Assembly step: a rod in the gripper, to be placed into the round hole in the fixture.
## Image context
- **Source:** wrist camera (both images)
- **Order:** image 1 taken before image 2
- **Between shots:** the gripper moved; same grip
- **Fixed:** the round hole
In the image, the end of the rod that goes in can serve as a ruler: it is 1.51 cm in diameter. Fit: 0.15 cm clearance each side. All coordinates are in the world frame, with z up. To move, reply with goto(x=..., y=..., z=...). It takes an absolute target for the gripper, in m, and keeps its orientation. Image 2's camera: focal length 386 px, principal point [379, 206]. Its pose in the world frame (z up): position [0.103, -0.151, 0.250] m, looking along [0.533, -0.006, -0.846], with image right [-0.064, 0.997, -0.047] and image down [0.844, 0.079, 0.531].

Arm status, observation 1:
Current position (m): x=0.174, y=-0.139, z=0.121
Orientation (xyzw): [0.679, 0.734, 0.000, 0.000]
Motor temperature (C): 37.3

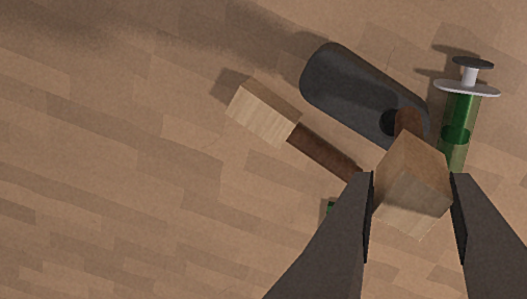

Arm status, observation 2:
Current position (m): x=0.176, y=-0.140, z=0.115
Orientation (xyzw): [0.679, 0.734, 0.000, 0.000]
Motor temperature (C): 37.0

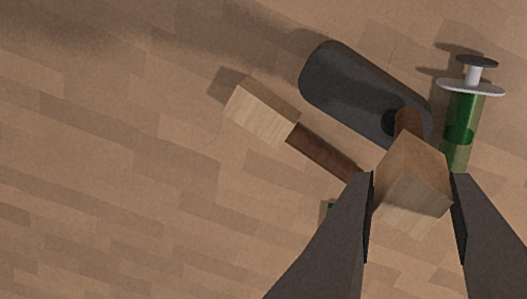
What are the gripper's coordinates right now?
x=0.176, y=-0.140, z=0.115
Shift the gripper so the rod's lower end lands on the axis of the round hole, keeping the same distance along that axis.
goto(x=0.184, y=-0.147, z=0.115)
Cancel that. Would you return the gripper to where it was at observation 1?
goto(x=0.174, y=-0.139, z=0.121)
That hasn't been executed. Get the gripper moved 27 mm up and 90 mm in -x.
goto(x=0.086, y=-0.140, z=0.142)
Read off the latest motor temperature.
37.0 C
